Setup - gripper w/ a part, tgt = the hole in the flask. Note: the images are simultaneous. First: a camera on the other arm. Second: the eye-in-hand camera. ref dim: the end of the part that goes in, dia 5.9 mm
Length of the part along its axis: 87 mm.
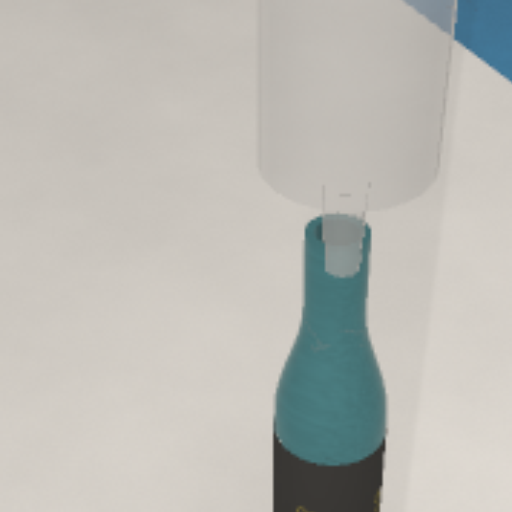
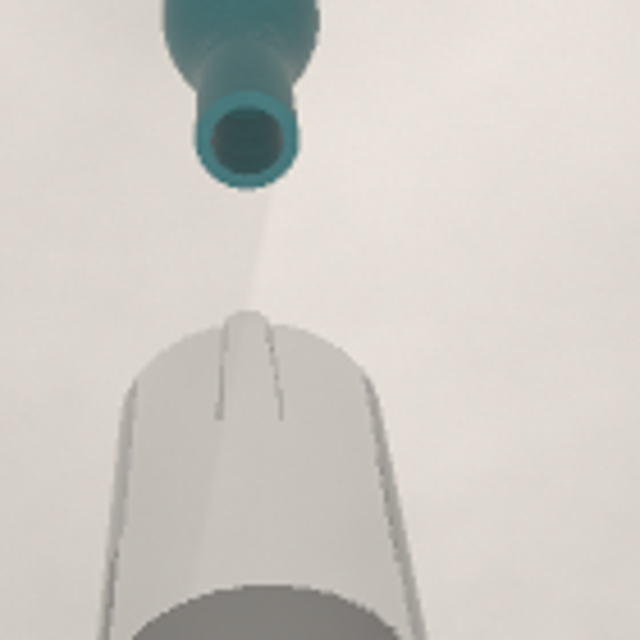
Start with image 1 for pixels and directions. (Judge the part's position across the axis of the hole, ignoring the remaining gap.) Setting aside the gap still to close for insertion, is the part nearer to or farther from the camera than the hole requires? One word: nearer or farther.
nearer
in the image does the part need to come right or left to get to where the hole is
left
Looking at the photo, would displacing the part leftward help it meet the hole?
Yes
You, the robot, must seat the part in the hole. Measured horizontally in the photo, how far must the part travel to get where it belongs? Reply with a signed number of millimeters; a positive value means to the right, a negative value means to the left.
-1 mm
